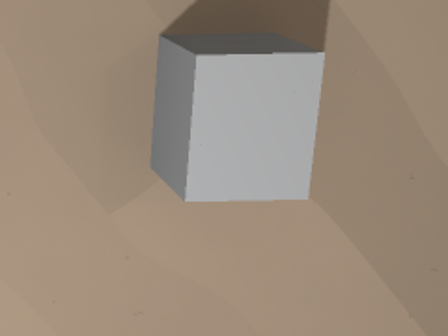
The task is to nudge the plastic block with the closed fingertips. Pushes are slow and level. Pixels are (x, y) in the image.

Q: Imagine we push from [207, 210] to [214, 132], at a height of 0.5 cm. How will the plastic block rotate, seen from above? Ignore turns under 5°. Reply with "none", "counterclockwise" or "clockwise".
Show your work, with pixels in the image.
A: In the image, it goes mostly up.
The center of mass is at [230, 114]. Projected to the push's height, it's at [214, 103].
The push's line passes through the center of mass.
Pushing up, through the center of mass, slides it with almost no turn.
Answer: none
